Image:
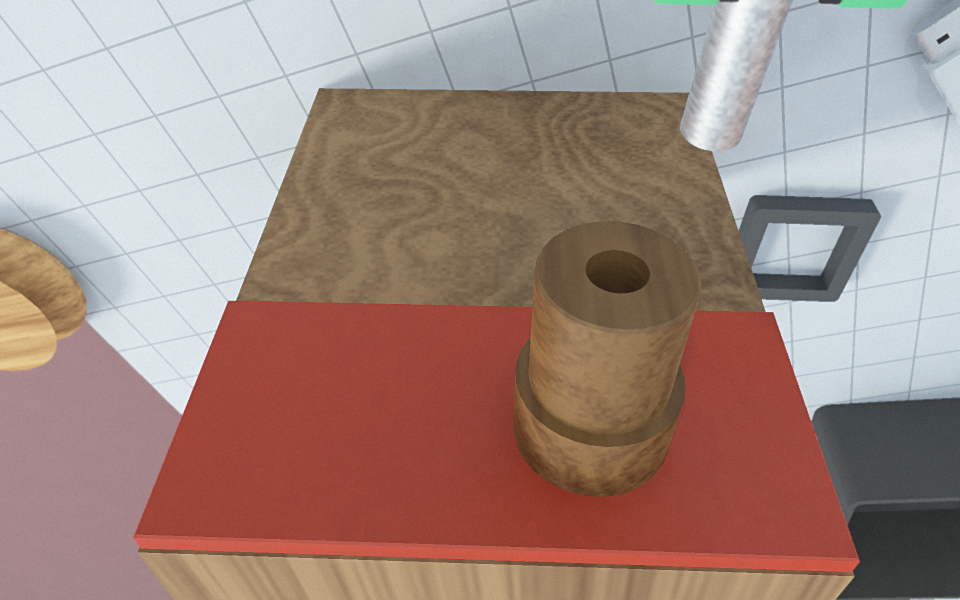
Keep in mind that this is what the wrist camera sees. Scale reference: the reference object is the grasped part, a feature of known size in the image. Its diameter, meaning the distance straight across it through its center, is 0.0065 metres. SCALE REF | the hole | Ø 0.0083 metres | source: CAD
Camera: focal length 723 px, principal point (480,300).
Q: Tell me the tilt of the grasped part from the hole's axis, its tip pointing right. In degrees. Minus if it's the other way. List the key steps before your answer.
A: Tip at (710,131)
10 mm back along its center line: (738,47)
If it were straight, that would be at (733,40)
The difference has a component of 5.7 px right
At about 10.83 px/mm, that's 5.7 / 10.83 = 0.5 mm
Its back end leans asin(0.5 / 10) = 3° that way, so its tip points left
=> -3
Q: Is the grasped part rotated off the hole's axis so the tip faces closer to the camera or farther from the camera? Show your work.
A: If it were straight, the grasped part would be seen about 60° from end-on
It's seen about 54° from end-on
Its back end leans 60 - 54 = 6° closer to the camera, so its tip points farther from the camera
=> Farther
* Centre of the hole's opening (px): (617,271)
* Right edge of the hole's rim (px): (649,277)
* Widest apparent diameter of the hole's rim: 65 px
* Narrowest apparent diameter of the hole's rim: 43 px
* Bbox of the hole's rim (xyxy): [585, 250, 649, 293]
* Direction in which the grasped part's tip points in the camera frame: [-0.01, 0.62, 0.79]
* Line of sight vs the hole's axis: 48 deg
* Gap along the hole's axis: 21.8 mm
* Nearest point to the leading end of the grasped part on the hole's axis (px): (643,122)
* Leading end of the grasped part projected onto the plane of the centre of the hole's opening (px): (673,280)
